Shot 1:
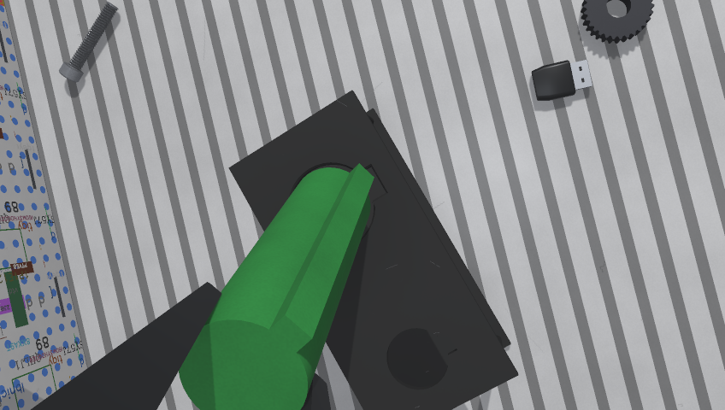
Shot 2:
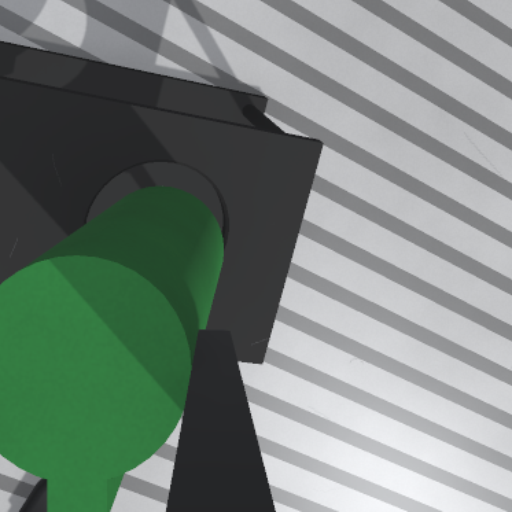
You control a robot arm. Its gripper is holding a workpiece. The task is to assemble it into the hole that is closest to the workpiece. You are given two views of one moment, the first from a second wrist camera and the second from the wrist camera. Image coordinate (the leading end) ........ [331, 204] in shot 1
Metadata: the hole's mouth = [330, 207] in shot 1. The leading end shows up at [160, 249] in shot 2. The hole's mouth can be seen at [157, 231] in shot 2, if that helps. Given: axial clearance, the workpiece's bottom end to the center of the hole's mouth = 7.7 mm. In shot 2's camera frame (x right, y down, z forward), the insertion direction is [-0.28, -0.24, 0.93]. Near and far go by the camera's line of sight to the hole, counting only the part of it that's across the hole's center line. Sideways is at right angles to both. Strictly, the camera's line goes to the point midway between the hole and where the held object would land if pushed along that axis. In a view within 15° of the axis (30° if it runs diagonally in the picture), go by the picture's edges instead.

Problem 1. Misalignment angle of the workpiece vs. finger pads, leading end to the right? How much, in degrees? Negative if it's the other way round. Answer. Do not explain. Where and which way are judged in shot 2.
0

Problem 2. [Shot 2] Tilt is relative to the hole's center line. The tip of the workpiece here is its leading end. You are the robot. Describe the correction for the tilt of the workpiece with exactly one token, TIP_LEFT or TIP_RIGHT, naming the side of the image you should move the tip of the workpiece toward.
TIP_LEFT

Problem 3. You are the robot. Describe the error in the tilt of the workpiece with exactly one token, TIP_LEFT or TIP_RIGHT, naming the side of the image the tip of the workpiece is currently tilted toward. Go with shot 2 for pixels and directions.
TIP_RIGHT

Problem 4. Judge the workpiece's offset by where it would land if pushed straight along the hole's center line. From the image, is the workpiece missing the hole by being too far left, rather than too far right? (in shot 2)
Yes

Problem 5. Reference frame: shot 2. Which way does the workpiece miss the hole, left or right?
left

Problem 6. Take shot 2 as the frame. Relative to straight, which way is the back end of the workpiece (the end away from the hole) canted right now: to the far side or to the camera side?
Camera side

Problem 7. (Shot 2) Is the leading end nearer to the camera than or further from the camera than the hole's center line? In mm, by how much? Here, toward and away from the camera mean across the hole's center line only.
further, 2.1 mm

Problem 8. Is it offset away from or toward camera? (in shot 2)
Away

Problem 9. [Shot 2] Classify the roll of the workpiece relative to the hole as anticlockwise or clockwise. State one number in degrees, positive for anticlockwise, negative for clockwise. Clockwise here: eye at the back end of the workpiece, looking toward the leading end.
13

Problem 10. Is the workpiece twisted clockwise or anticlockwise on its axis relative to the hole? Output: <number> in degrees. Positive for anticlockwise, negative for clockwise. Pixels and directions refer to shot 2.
13
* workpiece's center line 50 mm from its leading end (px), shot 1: [307, 252]
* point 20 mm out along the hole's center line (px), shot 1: [320, 208]
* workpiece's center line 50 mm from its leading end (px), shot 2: [137, 282]
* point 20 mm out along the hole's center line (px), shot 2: [170, 256]
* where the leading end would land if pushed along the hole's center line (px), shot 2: [155, 240]
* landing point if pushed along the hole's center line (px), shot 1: [335, 204]
